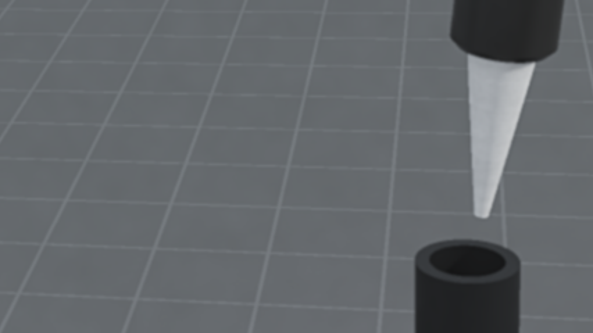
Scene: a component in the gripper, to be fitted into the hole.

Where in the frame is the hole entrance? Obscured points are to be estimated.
x=467, y=260

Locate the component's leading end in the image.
x=481, y=214

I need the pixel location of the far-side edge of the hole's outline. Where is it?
x=467, y=245

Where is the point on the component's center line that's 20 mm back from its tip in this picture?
x=501, y=58

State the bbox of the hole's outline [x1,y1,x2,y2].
[429, 245, 505, 276]

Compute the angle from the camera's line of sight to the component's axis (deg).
68°

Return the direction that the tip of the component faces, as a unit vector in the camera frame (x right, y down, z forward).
[-0.05, 0.96, 0.28]

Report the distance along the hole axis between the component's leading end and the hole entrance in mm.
8.3 mm

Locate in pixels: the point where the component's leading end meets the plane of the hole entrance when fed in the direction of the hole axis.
x=480, y=277

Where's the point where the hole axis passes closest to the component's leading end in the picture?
x=467, y=199

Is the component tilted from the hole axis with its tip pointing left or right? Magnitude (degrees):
Left, 6°

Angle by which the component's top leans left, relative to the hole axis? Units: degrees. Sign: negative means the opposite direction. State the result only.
-6

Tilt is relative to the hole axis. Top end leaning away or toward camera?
away

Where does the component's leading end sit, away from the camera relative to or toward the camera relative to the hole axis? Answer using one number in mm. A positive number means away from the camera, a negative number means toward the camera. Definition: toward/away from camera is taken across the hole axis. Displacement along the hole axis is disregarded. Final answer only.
-4.7

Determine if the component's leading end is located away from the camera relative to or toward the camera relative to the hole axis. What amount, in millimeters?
Toward, 4.7 mm

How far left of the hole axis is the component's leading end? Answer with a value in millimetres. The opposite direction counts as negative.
-1.6

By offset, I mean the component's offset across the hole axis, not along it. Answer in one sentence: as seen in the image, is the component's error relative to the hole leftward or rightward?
Its error is rightward.

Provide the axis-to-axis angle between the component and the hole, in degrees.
6°
